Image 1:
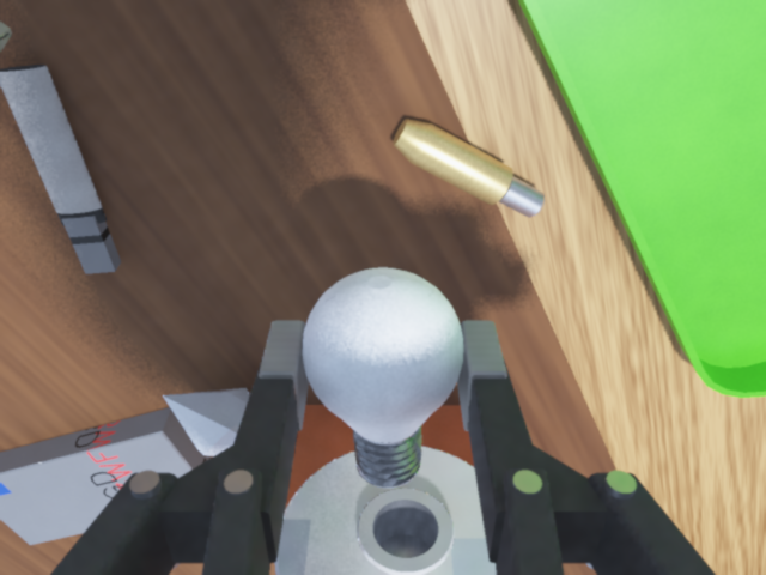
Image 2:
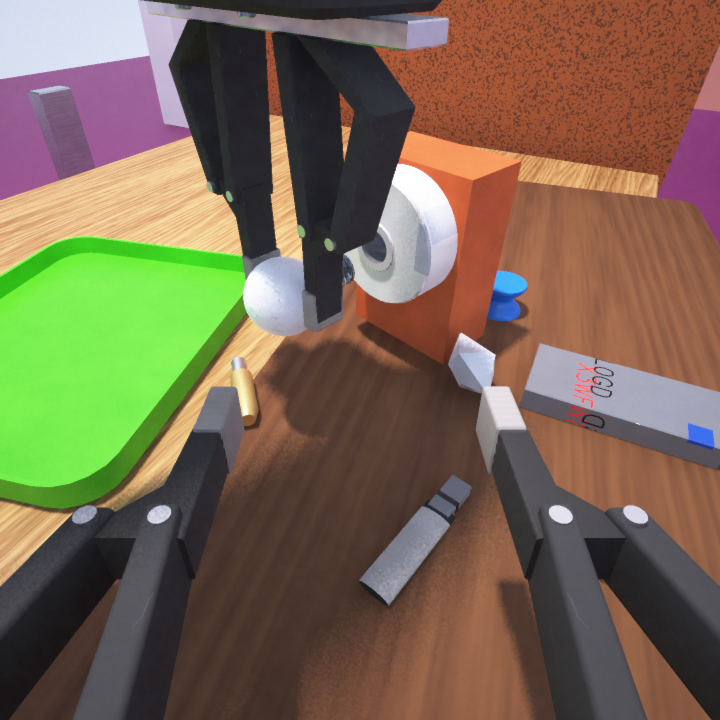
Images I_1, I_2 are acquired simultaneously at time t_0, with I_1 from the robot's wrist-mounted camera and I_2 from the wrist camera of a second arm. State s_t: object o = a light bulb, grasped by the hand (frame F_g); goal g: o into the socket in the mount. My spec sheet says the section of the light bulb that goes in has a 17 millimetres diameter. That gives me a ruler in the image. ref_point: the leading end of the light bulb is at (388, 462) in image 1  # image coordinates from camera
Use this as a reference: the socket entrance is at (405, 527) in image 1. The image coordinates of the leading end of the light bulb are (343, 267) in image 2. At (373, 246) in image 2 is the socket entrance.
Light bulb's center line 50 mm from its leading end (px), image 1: (380, 303)
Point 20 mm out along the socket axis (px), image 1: (407, 481)
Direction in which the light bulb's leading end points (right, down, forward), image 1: [0.04, 0.82, 0.56]
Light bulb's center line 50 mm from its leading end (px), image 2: (262, 307)
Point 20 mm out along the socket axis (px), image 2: (346, 259)
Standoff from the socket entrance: 26.5 mm
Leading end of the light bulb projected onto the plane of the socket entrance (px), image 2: (380, 250)
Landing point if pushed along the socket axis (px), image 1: (388, 525)

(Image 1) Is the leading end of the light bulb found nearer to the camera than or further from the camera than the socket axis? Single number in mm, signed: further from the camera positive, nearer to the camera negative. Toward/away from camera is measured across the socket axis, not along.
0.4

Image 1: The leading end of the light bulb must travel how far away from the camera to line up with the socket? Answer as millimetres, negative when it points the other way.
-0.4

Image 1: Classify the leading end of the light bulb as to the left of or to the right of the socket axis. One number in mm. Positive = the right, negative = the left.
-4.8

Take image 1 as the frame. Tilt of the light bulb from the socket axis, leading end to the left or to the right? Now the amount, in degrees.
Right, 2°
